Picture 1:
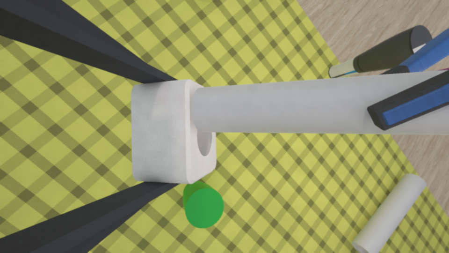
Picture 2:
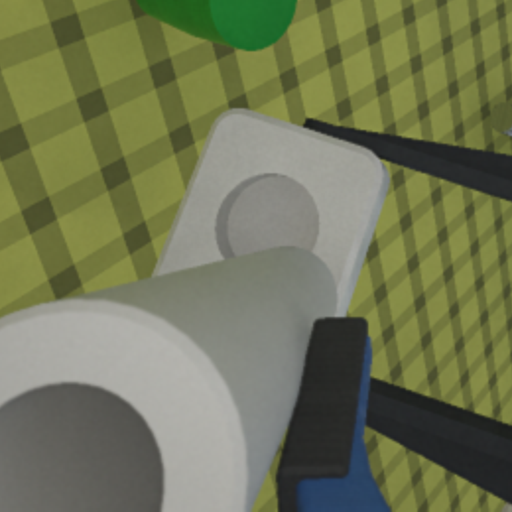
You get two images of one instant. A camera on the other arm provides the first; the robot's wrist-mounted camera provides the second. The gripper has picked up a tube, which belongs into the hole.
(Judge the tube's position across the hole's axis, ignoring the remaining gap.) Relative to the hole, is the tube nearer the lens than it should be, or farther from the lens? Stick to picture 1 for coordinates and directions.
Nearer
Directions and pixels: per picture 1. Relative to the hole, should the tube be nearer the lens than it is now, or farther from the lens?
Farther
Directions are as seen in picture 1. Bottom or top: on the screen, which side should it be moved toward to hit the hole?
bottom
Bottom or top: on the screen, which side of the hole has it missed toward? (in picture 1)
top
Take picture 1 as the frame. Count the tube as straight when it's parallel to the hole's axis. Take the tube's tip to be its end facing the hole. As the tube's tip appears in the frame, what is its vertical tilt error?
Tip tilted up
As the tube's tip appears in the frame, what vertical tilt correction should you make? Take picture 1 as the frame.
Tip tilted down
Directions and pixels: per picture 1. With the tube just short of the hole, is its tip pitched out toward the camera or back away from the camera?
Back away from the camera
